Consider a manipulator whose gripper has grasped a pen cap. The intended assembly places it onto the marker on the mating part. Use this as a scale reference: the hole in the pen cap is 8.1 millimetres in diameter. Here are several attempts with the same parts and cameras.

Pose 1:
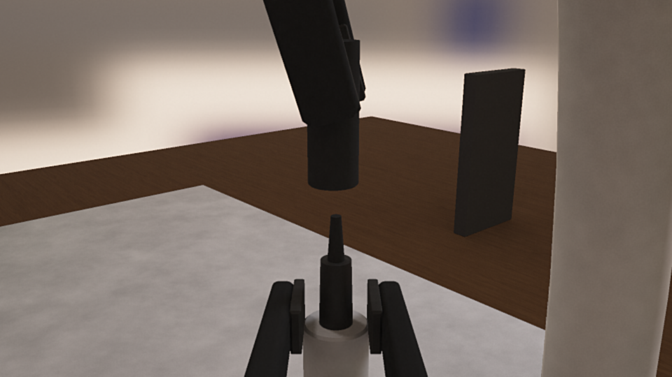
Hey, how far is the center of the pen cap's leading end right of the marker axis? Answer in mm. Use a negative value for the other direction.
-1
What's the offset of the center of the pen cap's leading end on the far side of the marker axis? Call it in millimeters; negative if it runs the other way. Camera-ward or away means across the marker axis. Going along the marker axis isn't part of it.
-4
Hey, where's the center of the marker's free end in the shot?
x=336, y=215
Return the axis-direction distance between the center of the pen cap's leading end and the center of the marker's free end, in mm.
8 mm

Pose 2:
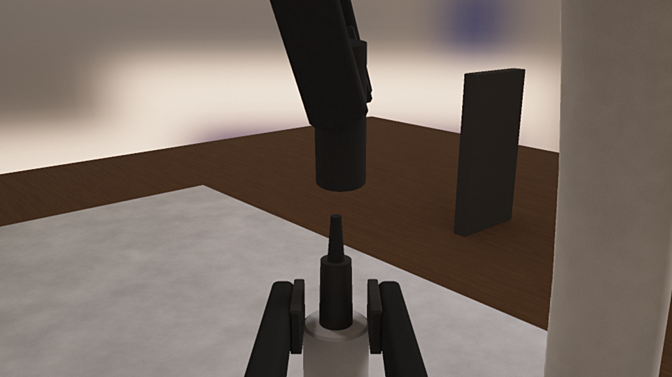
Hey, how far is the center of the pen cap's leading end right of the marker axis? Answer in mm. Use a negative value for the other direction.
1
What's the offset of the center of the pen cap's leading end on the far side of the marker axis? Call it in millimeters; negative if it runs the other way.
-3
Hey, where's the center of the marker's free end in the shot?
x=336, y=215
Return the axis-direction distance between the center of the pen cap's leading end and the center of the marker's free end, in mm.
8 mm

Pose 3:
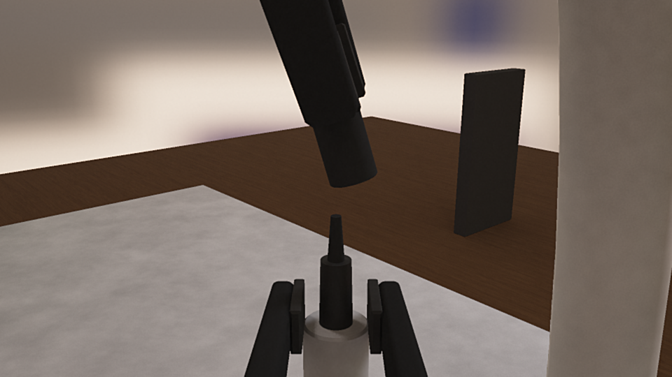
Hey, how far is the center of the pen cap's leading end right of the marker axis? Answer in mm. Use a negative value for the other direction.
4
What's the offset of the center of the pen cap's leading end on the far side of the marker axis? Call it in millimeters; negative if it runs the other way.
-1
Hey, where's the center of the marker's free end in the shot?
x=336, y=215
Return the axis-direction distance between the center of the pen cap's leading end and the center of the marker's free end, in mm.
8 mm

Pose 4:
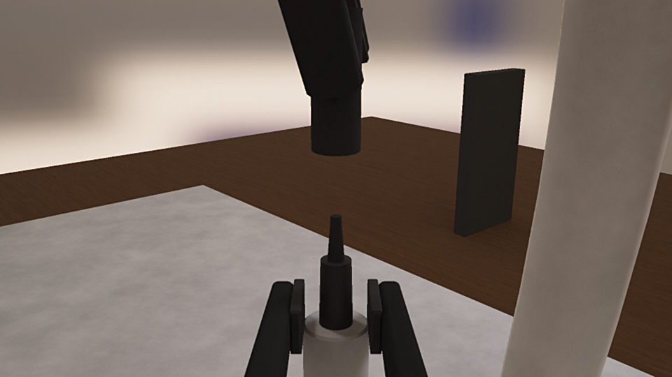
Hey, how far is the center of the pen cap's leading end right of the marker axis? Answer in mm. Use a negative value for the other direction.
0
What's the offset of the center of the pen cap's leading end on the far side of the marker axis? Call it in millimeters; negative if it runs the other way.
0
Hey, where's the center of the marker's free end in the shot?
x=336, y=215
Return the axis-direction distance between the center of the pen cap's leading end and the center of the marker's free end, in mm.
14 mm

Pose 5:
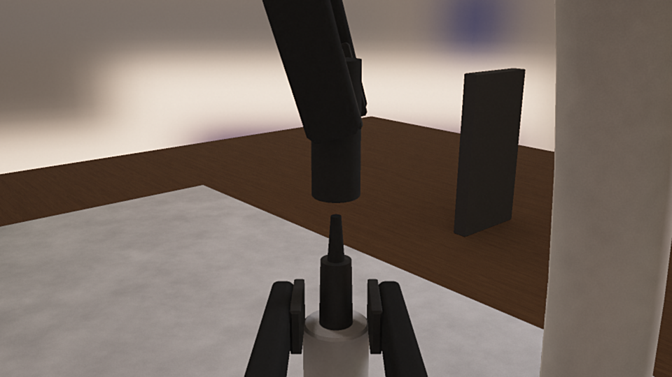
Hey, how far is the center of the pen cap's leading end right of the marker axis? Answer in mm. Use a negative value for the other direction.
0
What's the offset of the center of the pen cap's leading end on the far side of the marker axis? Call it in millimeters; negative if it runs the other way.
0
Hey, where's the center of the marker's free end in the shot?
x=336, y=215
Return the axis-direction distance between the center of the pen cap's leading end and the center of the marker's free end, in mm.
4 mm

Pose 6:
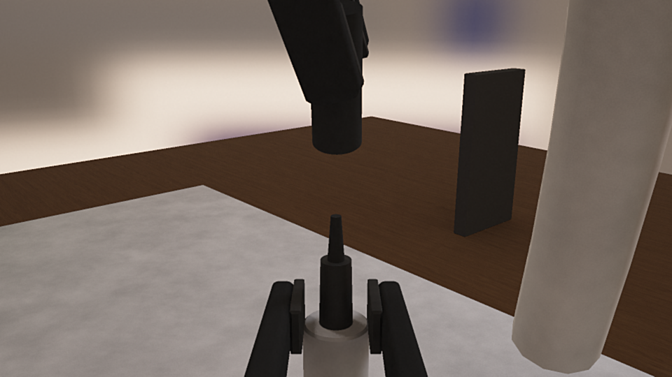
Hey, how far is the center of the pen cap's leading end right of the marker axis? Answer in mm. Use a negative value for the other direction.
0
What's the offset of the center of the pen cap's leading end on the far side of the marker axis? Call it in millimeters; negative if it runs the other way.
1
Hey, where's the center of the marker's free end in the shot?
x=336, y=215
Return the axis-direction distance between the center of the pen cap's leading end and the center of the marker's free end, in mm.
16 mm

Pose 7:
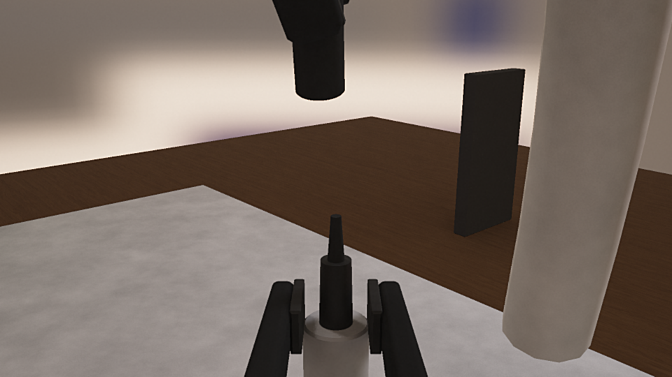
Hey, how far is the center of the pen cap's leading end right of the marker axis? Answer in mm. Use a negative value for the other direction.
-3
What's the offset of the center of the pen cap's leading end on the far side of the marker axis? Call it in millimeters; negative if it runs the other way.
4
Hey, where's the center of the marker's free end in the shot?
x=336, y=215
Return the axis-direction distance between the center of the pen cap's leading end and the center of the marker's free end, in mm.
26 mm

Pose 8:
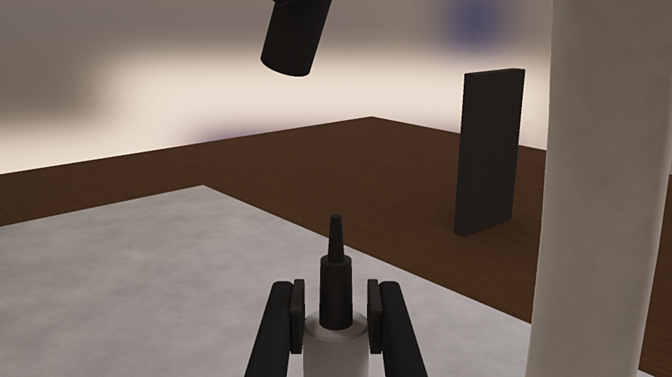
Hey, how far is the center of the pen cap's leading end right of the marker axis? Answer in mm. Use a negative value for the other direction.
-10
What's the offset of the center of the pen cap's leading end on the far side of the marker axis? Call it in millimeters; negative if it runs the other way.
2
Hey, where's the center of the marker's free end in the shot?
x=336, y=215
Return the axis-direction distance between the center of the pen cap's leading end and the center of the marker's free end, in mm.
31 mm
